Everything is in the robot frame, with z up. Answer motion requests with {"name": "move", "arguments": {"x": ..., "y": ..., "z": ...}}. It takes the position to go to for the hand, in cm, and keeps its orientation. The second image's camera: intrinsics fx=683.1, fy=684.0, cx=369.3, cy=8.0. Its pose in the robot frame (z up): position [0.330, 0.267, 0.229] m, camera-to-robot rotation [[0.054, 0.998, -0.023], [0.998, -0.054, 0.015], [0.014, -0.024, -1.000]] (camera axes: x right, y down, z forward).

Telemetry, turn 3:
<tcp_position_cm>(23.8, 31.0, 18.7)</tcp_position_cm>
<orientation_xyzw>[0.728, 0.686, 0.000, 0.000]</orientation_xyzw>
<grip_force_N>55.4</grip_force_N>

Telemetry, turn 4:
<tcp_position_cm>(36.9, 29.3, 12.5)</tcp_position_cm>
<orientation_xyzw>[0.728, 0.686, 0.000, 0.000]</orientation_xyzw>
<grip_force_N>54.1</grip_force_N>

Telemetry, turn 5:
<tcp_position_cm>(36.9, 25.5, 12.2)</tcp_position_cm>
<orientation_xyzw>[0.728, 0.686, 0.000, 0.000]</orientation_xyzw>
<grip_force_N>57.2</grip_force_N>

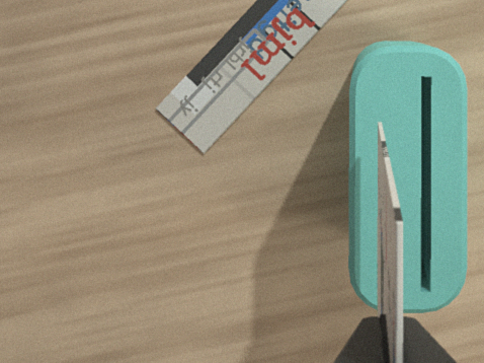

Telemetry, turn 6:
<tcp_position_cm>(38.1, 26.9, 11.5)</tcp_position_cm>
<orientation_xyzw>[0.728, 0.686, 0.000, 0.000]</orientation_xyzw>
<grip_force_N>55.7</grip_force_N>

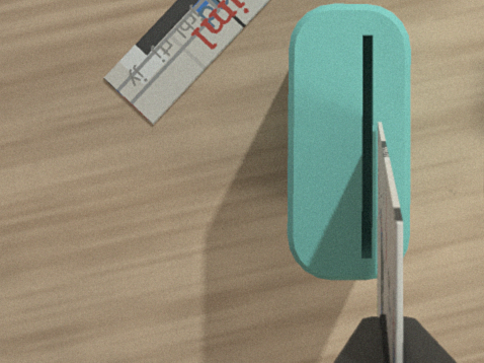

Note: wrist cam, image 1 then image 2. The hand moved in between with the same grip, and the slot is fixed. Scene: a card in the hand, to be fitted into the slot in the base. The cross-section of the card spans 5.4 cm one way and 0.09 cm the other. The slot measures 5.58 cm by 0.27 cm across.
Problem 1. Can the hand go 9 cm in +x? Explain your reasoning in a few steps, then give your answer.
Now at (38.1, 26.9, 11.5)
Move by (9.0, 0.0, 0.0)
x: 38.1 + 9.0 = 47.1
y: 26.9 + 0.0 = 26.9
z: 11.5 + 0.0 = 11.5
Answer: {"name": "move", "arguments": {"x": 47.1, "y": 26.9, "z": 11.5}}
